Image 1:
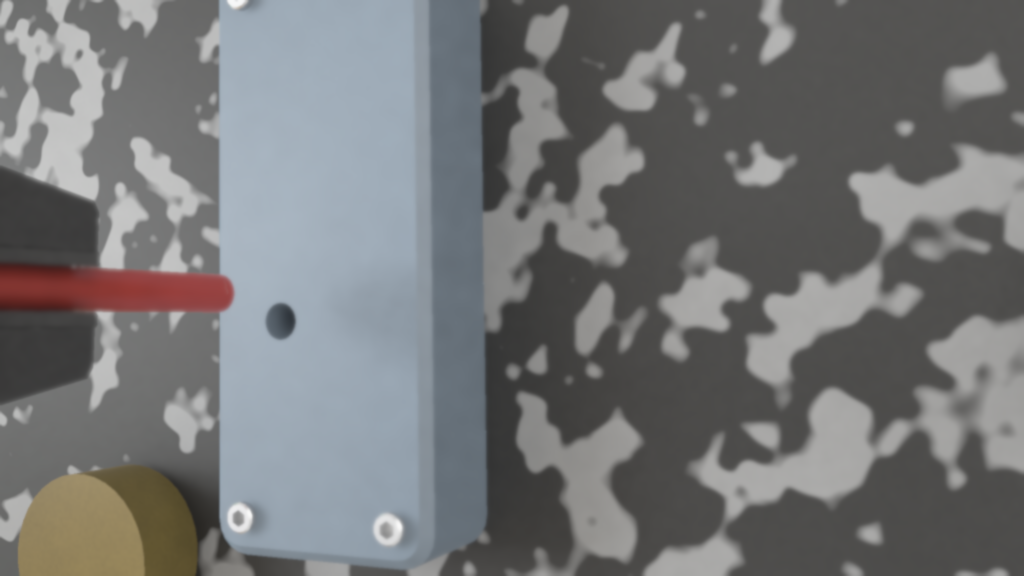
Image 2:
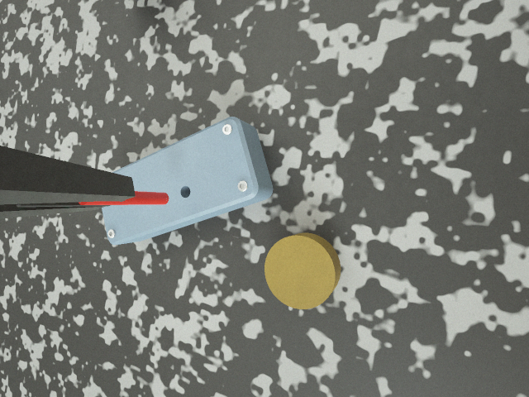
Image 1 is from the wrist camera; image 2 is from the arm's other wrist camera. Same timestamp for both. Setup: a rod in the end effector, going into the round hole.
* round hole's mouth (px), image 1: (280, 321)
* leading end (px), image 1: (219, 293)
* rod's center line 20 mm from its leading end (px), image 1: (95, 289)
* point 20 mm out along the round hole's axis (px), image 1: (175, 320)
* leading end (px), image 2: (163, 198)
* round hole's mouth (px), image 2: (185, 191)
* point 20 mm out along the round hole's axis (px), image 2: (151, 190)
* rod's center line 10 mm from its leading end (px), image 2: (145, 198)
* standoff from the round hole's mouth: 1.00 cm
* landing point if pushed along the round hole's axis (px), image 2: (179, 198)
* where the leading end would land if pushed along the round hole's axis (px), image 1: (268, 295)
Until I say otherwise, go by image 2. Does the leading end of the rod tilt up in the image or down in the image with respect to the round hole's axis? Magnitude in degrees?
0.0 deg
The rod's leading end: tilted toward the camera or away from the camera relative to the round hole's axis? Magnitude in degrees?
0.4 deg away
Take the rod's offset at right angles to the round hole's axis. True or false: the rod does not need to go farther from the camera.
True
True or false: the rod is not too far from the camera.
False
